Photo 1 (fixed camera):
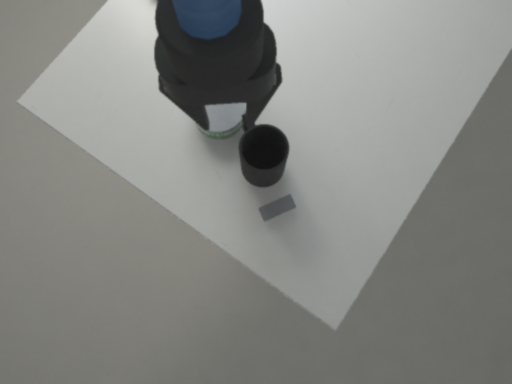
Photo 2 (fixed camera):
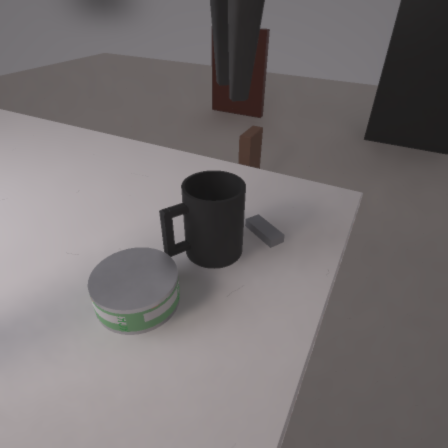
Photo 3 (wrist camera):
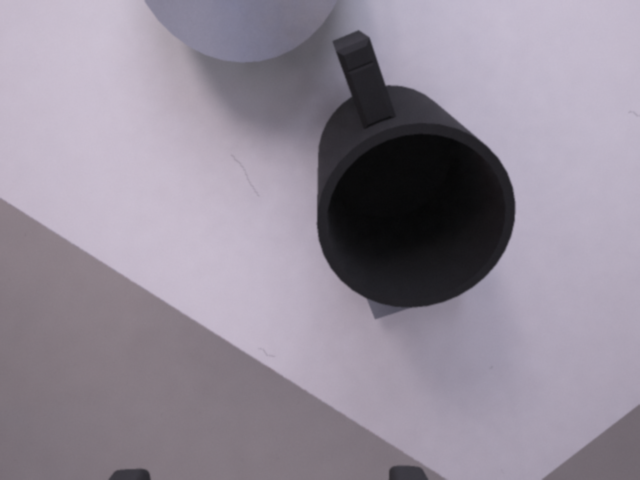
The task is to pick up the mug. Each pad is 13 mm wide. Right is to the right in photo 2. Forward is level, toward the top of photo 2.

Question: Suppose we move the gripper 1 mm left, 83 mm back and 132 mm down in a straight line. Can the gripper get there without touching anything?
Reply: Yes
